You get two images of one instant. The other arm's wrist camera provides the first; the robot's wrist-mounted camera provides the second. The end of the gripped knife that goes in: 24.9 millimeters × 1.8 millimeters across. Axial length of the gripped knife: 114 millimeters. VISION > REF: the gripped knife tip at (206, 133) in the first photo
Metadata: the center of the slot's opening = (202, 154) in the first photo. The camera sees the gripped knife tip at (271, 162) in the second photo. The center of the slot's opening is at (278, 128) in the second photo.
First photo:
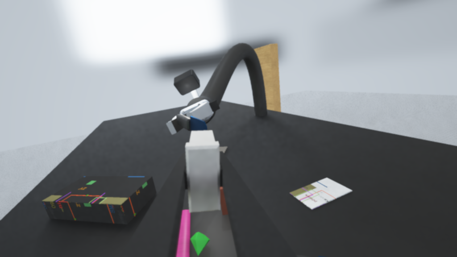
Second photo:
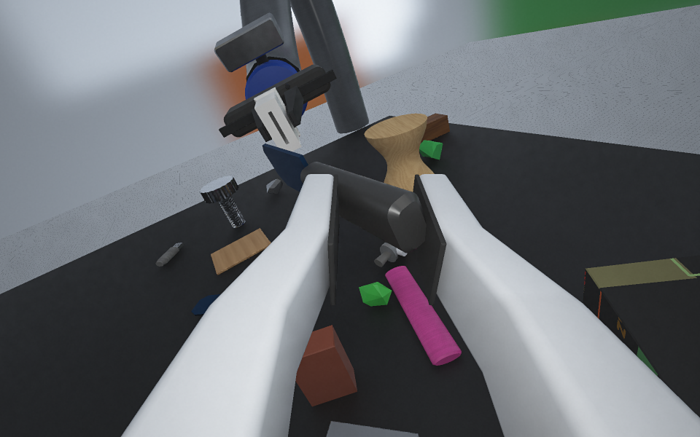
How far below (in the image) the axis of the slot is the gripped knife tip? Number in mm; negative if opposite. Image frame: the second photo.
+2.4
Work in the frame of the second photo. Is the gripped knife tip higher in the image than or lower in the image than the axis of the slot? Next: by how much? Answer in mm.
Lower, 2.4 mm
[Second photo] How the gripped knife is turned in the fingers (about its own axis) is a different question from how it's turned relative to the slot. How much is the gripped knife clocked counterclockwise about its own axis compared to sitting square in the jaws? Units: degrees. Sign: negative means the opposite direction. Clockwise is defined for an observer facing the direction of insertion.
+28.4
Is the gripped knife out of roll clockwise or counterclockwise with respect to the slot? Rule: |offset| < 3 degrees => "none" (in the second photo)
none
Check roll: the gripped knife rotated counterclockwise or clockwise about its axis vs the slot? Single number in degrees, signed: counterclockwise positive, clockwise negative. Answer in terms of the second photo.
+0.4
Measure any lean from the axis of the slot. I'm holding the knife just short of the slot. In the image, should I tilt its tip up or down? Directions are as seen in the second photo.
Up
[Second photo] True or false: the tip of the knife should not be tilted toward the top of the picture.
False
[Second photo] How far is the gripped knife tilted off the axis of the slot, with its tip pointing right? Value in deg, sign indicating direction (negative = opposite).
-19.6
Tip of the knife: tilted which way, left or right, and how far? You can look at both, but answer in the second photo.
19.6° to the left
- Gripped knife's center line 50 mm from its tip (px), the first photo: (192, 125)
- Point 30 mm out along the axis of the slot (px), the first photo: (202, 143)
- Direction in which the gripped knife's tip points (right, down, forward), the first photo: [0.47, 0.19, -0.86]
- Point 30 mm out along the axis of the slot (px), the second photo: (279, 139)
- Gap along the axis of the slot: 69.4 mm
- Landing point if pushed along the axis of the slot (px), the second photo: (272, 132)
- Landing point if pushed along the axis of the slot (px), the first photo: (209, 154)
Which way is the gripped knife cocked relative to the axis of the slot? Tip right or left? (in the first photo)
Right
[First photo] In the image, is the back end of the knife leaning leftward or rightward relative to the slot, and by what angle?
Leftward, 21.4°
